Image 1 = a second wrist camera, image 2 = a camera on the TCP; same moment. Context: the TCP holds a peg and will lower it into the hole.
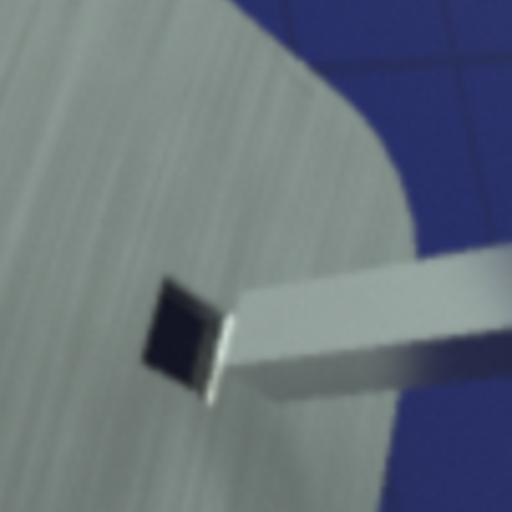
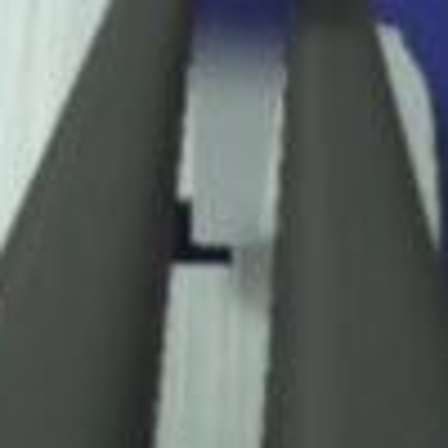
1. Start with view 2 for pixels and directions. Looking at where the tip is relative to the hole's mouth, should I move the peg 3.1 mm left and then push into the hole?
No. Twist the peg 2.7 deg counterclockwise, as seen from its rear end. Then make that move, and slide it straight in.
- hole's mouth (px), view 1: (187, 338)
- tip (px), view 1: (259, 347)
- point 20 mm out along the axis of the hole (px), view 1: (343, 315)
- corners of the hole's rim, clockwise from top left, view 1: (166, 277), (229, 317), (209, 399), (143, 361)
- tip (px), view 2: (226, 215)
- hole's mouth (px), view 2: (200, 231)
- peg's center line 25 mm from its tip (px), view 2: (232, 133)
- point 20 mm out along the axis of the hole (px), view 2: (201, 173)
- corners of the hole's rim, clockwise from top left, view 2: (167, 197), (235, 200), (234, 264), (163, 262)
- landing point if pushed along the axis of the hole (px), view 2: (225, 233)
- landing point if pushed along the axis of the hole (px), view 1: (210, 354)
